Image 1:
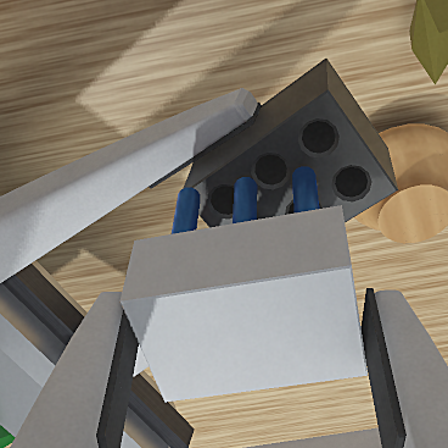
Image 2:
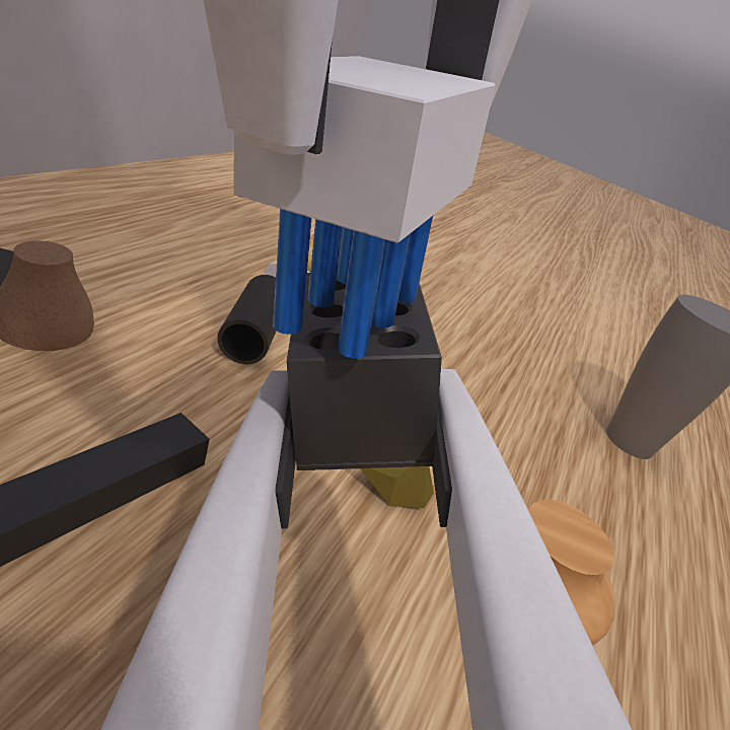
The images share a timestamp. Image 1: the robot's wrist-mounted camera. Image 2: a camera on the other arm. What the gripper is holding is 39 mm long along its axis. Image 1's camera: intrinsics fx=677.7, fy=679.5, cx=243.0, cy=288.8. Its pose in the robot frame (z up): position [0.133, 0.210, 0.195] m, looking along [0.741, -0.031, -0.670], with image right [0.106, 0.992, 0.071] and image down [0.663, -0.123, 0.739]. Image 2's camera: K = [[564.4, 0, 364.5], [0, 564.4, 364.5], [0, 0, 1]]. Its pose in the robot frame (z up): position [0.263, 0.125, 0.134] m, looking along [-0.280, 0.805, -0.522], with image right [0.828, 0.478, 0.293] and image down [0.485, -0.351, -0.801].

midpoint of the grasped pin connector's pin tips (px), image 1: [251, 211]
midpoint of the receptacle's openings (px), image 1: [287, 192]
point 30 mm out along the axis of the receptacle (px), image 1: [281, 265]
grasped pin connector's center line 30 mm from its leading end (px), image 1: [250, 306]
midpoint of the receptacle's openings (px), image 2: [360, 307]
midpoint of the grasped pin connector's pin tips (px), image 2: [350, 310]
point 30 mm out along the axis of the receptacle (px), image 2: [358, 145]
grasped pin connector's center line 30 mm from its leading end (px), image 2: [375, 136]
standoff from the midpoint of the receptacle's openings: 3.1 mm
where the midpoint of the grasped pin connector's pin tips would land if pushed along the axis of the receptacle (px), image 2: [350, 326]
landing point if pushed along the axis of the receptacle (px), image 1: [252, 204]

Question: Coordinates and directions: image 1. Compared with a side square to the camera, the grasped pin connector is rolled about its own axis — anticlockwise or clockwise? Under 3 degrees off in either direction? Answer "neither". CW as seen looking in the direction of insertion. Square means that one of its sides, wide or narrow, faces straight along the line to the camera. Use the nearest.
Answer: anticlockwise

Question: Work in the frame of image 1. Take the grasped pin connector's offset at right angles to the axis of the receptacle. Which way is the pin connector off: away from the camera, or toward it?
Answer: away

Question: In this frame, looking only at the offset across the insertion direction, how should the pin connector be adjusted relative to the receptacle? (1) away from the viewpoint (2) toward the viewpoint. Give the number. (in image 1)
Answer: 2

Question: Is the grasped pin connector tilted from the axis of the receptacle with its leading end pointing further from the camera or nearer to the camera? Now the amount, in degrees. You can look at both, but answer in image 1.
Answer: nearer, 7 degrees

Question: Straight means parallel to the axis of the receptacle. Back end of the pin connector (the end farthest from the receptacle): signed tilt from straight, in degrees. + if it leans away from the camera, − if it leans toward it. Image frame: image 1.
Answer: 7°

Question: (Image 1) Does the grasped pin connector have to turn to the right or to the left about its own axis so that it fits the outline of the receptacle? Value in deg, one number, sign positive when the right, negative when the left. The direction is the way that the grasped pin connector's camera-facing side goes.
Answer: -26

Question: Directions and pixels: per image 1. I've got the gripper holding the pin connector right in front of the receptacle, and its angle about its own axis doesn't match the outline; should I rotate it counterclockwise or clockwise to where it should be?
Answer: Rotate it 26° counterclockwise.

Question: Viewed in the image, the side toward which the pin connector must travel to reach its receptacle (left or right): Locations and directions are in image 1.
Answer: Right

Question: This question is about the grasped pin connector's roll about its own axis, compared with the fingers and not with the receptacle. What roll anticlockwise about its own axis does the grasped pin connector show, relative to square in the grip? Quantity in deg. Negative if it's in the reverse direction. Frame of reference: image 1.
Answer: 12

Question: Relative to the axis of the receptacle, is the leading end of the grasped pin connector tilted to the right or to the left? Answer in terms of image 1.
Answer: left

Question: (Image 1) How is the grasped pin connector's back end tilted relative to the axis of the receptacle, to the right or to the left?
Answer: right

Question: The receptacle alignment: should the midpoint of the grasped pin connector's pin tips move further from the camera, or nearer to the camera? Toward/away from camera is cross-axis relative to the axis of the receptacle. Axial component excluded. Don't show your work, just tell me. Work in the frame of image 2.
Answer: further

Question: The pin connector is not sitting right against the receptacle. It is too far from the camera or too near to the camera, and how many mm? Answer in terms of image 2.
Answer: Too near to the camera, by 7.7 mm.
